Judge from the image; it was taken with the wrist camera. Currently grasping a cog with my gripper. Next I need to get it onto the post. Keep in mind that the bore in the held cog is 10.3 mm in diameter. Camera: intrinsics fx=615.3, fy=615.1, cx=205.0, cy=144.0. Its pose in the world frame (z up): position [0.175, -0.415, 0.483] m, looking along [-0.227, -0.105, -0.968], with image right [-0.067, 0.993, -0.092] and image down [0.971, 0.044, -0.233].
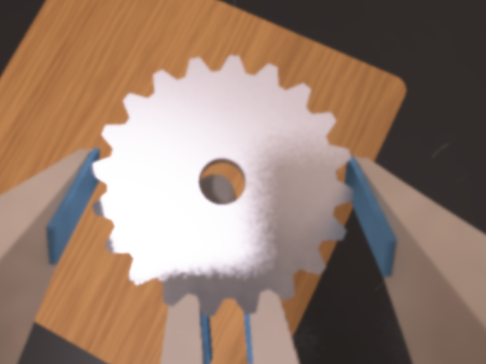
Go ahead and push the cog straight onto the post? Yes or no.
No. Tilt the cog's rear end 4° to the left and 4° toward the top of the picture, pivoting on its leading end. Move the cog 2.5 mm to the left. Then guide it straight on.

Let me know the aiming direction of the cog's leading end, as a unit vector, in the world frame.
[-0.07, -0.07, -0.99]

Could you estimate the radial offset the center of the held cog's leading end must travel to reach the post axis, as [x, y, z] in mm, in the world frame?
[0.6, -2.5, 0.0]

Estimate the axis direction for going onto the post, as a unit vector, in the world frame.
[0.00, 0.01, -1.00]
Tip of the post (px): (213, 193)
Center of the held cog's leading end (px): (221, 185)
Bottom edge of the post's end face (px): (213, 209)
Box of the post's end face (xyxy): [197, 177, 230, 209]
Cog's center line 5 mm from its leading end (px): (221, 183)

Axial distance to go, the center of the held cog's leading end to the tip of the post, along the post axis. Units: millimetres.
Hard to tell from nearly end-on: about 6 to 22 mm. A side view would settle it.
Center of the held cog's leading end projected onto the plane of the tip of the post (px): (224, 191)
